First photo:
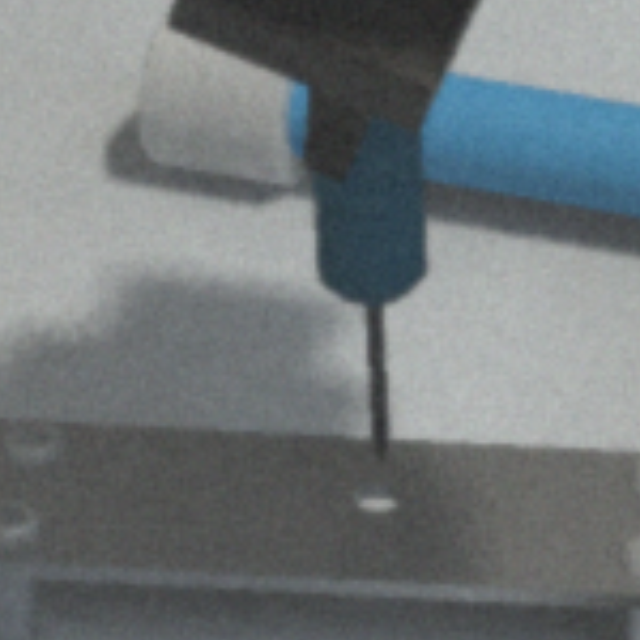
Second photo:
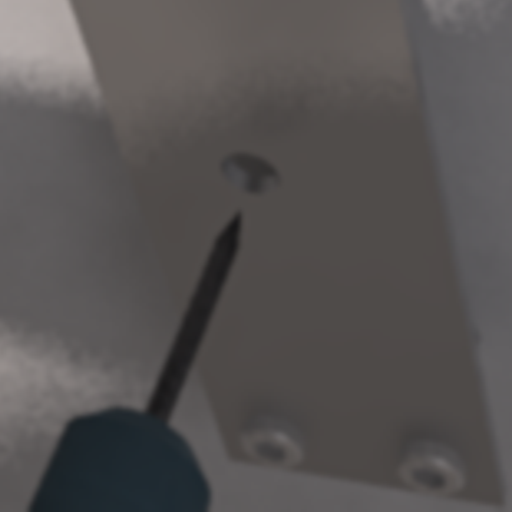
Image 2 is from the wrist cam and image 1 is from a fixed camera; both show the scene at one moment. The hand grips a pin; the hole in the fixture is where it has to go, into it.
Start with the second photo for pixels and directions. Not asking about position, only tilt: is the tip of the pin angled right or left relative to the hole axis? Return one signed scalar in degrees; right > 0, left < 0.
5
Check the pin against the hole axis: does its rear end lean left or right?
left
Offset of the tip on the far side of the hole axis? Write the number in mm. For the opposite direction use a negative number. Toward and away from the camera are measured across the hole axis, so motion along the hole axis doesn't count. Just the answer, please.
-0.5
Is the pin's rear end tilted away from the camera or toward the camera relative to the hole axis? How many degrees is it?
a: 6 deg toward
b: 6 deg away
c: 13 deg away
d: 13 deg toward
b
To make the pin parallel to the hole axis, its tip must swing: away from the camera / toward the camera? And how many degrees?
away, 6 deg
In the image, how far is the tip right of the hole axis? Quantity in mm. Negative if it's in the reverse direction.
0.1
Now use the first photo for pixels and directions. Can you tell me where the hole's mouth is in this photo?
(377, 496)
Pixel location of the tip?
(382, 463)
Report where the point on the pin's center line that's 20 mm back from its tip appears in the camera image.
(373, 277)
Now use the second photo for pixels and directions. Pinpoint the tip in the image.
(240, 212)
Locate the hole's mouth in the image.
(250, 173)
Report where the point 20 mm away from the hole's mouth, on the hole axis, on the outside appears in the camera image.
(181, 402)
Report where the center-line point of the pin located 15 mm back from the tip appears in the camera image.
(167, 390)
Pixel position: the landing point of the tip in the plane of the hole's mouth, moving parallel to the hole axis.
(252, 170)
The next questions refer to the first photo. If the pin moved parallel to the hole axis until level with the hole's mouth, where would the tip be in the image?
(382, 498)
